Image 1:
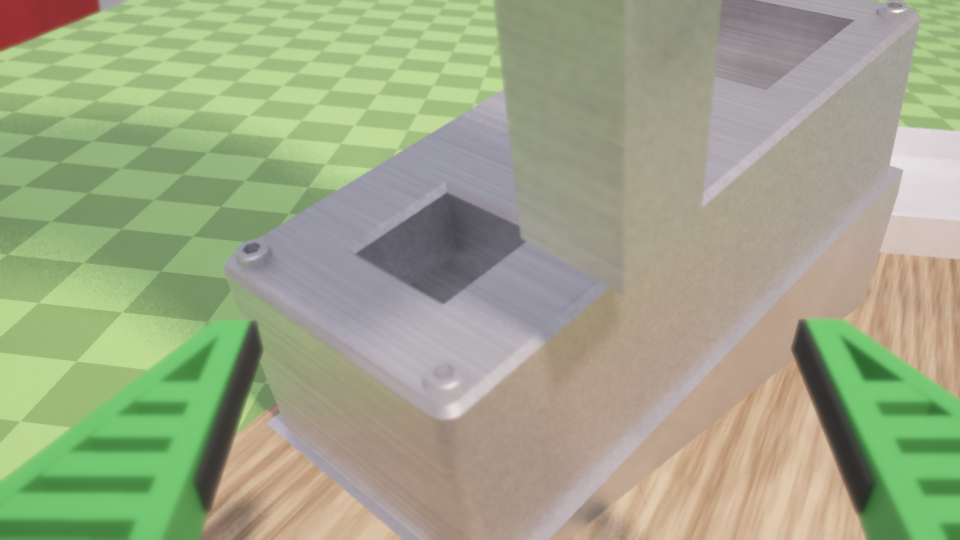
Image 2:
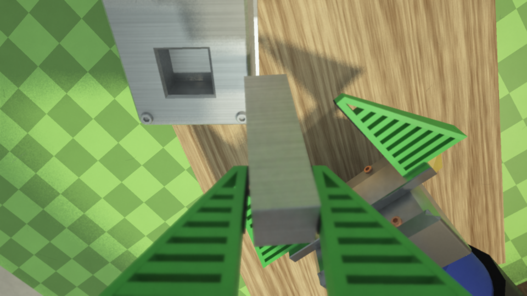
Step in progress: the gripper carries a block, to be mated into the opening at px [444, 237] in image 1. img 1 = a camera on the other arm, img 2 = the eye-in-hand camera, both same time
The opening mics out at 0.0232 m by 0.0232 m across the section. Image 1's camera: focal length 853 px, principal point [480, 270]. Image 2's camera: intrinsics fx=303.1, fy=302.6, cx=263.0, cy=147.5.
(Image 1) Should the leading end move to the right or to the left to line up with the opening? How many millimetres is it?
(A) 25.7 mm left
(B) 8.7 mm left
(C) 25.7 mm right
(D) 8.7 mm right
A
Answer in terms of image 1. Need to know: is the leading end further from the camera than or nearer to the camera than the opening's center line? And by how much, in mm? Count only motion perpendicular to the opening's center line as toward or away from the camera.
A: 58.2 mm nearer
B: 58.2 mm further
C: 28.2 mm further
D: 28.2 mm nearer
D
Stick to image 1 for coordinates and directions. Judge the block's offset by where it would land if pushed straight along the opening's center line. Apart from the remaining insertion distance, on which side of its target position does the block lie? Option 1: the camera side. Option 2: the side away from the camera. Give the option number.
1
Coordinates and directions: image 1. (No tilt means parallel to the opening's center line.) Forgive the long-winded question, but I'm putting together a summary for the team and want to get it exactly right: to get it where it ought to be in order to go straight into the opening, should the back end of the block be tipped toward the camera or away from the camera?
Away
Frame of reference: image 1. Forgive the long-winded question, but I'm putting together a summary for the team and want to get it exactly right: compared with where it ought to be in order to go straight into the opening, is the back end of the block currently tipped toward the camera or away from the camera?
Toward
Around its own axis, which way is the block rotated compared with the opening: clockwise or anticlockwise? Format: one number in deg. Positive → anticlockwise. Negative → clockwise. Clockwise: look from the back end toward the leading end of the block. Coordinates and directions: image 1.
0
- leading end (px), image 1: [610, 230]
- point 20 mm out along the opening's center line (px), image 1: [425, 140]
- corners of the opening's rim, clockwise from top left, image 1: [353, 247], [445, 186], [536, 227], [442, 298]
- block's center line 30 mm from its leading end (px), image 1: [608, 38]
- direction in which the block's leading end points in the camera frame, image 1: [0.12, 0.68, 0.72]
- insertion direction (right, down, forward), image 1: [0.12, 0.77, 0.63]
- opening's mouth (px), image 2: [186, 74]
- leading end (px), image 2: [265, 92]
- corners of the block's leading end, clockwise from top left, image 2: [243, 75], [286, 73], [285, 108], [246, 110]
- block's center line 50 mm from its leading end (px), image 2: [278, 180]
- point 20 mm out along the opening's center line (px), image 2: [175, 93]
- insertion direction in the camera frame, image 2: [0.02, -0.61, 0.80]
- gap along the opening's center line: 18.5 mm
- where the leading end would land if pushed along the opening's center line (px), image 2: [266, 75]
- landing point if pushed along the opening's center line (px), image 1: [613, 328]
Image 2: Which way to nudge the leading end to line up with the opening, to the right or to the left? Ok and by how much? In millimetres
left, 36.0 mm
